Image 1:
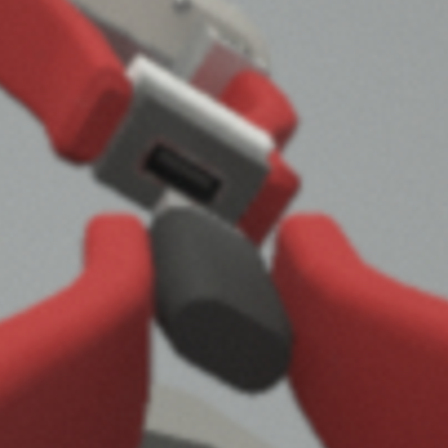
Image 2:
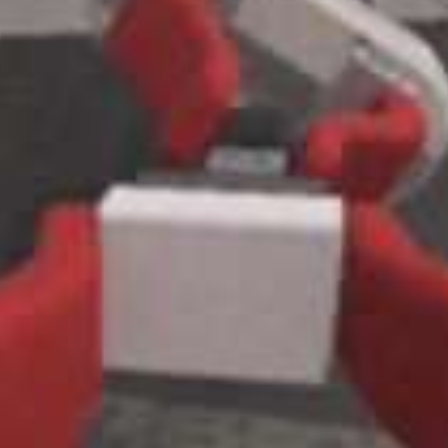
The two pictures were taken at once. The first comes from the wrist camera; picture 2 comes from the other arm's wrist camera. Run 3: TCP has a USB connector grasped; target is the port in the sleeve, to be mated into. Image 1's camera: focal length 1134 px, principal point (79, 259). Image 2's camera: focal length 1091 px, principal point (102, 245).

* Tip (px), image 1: (196, 225)
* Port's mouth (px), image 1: (182, 175)
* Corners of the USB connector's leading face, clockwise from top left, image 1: (168, 188), (243, 234), (224, 261), (150, 216)
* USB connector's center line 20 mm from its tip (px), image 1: (210, 274)
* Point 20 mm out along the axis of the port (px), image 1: (192, 210)
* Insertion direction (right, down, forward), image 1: [0.02, -0.32, 0.95]
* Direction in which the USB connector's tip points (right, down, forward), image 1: [0.02, -0.31, 0.95]
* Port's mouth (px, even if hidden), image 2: (230, 235)
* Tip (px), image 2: (243, 181)
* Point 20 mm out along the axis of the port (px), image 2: (240, 194)
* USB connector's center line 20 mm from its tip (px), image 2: (251, 151)
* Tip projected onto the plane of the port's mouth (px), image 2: (230, 235)
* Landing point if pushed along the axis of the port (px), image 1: (182, 174)

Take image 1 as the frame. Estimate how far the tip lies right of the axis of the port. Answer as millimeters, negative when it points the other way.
0.0

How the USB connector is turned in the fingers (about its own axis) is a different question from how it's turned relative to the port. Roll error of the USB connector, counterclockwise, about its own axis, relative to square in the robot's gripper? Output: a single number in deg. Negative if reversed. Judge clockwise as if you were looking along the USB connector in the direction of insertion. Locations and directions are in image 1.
-31
